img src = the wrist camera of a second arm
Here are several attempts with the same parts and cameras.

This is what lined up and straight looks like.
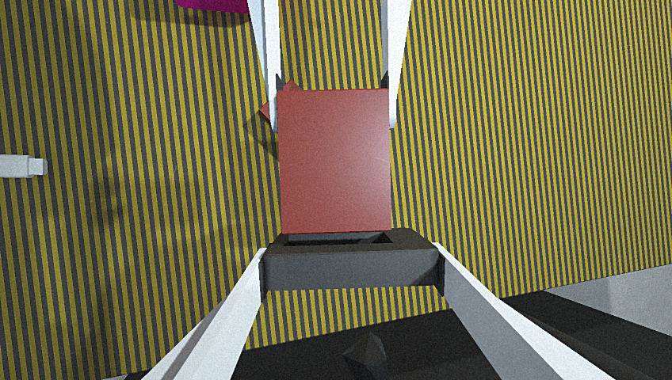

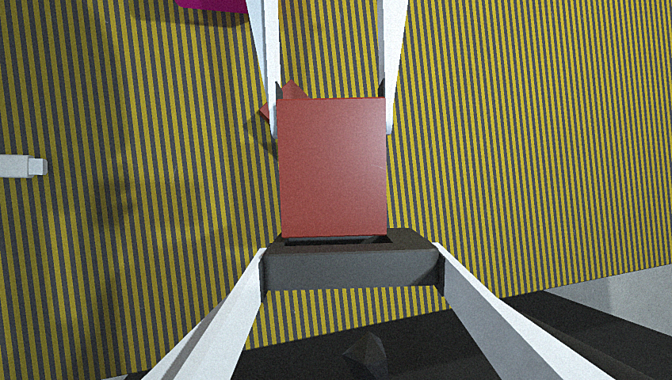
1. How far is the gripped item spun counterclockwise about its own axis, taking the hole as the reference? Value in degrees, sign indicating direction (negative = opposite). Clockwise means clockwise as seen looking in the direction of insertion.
0

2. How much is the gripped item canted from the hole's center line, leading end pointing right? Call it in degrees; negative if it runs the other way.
0

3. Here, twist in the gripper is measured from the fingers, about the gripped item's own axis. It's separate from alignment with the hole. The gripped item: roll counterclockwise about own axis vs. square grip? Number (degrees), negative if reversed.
0

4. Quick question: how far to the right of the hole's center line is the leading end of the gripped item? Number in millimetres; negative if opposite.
-1
